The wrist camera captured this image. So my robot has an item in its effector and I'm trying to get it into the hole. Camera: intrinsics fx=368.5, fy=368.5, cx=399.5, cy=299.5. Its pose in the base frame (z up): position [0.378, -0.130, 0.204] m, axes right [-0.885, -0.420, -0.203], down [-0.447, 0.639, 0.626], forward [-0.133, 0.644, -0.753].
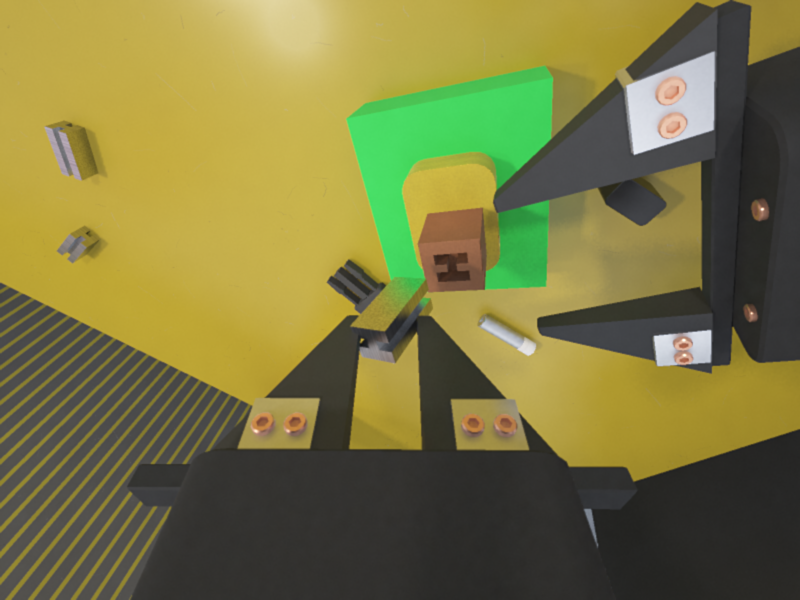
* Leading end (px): [414, 292]
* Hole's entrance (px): [452, 267]
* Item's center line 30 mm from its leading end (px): [374, 343]
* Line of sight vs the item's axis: 44.8 degrees
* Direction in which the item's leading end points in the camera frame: [0.46, -0.57, 0.68]
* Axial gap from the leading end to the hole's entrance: 19 mm
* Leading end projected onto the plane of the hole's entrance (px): [421, 265]
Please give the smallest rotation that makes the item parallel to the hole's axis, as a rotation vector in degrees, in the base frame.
[7, -14, 0]
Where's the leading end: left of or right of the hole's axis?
Left
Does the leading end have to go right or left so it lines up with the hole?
Right
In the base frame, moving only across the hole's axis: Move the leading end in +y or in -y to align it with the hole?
-y
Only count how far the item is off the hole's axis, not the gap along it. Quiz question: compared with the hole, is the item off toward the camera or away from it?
Away from it
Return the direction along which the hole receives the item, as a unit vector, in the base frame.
[0.00, 0.00, -1.00]
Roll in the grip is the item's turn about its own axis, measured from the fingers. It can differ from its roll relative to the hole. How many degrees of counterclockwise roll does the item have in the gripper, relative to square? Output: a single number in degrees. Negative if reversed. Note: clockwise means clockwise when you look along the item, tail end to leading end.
15.8
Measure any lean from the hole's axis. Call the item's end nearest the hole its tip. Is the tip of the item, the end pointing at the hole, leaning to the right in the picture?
Yes
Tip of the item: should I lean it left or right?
Left.
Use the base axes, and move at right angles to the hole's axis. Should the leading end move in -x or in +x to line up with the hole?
-x
